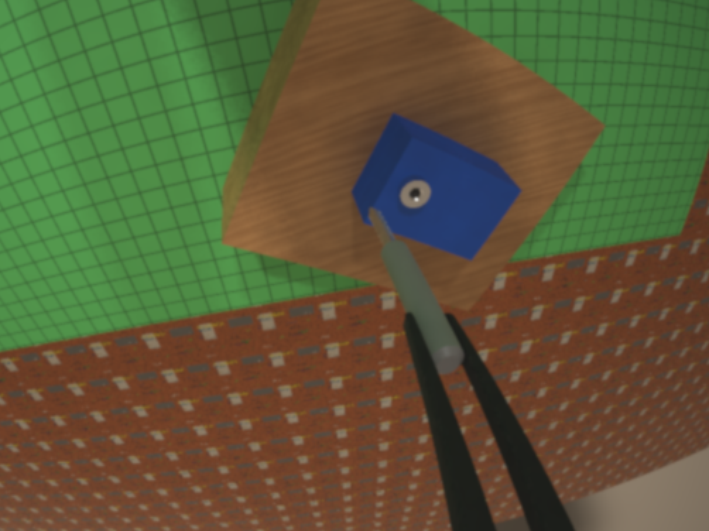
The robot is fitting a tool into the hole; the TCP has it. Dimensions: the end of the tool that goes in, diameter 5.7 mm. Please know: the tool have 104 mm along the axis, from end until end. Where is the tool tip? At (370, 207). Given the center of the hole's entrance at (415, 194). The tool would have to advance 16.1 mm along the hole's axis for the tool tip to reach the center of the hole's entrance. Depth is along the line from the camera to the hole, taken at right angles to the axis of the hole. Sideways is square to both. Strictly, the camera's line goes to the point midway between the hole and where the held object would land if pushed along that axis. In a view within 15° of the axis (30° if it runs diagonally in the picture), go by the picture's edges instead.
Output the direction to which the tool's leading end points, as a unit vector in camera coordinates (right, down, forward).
[0.00, -0.61, 0.79]
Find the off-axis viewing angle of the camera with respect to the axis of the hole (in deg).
37°
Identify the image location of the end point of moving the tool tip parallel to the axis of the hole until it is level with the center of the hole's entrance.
(362, 189)
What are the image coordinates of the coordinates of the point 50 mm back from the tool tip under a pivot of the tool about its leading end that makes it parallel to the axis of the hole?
(400, 279)
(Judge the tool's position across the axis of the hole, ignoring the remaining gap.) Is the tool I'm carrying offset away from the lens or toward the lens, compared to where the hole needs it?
It's offset toward the lens.
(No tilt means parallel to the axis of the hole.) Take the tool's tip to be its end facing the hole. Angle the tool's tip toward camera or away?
toward
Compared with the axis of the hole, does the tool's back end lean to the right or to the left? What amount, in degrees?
right, 3°
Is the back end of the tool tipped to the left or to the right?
right
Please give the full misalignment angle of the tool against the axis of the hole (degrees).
8°
